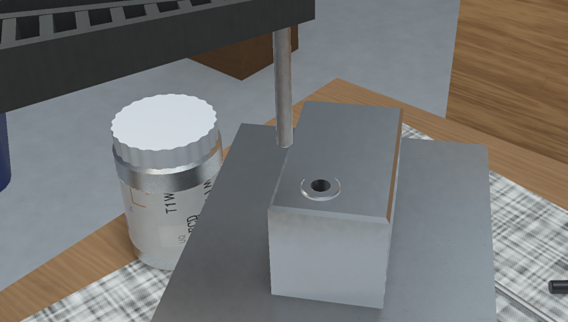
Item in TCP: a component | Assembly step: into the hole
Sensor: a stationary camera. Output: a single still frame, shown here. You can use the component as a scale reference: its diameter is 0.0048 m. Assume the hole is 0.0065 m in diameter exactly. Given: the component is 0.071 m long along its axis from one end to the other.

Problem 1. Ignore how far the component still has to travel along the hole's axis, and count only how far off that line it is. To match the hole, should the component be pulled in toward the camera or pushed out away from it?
Pushed out
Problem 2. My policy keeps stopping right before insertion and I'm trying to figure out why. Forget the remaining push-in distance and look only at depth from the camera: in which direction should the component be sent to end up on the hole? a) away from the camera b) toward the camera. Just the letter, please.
a
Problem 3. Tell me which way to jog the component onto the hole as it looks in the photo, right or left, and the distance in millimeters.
Right, 10.9 millimeters
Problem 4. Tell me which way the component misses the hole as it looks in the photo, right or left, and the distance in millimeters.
Left, 10.9 millimeters
